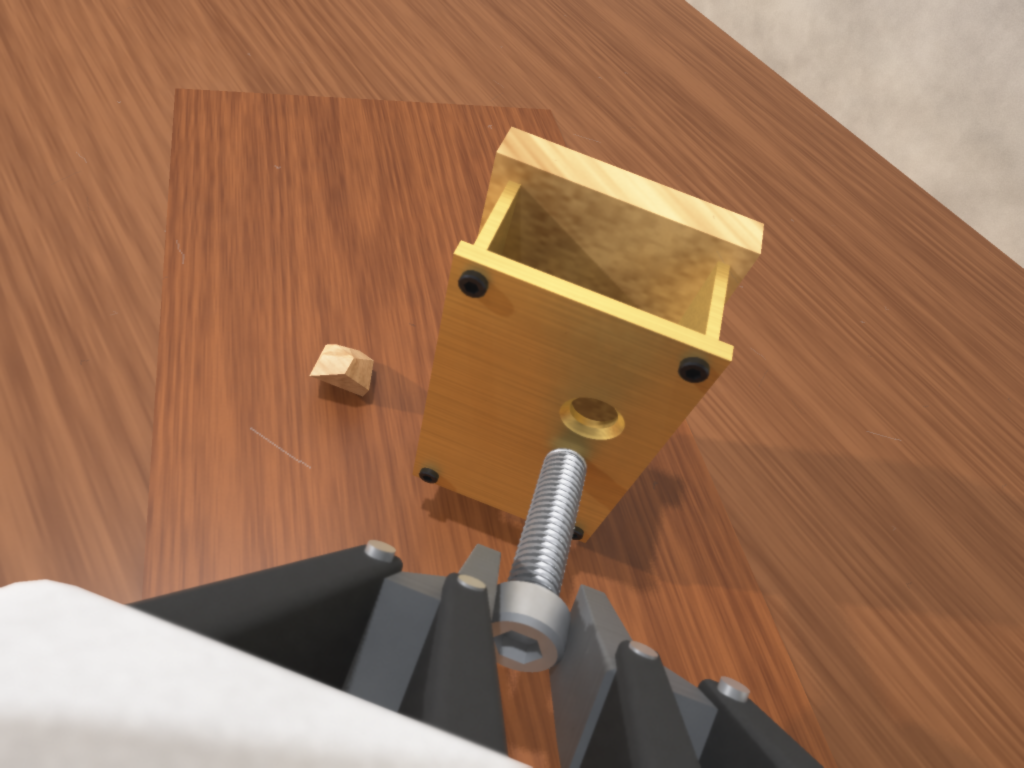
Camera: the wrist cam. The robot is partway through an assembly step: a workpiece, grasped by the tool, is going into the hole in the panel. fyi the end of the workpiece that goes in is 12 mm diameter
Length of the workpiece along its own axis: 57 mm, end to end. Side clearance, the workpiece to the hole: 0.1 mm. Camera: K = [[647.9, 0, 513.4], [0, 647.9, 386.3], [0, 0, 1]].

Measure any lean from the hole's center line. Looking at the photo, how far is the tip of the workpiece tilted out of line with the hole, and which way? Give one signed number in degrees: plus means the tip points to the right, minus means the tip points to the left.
-2°
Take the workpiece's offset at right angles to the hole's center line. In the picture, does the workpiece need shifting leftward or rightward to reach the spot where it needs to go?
It needs shifting rightward.
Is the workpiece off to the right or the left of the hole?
It's off to the left.
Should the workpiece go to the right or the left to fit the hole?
It should go to the right.
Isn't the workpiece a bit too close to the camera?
No
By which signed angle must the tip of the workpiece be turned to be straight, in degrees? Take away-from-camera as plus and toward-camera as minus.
-16°
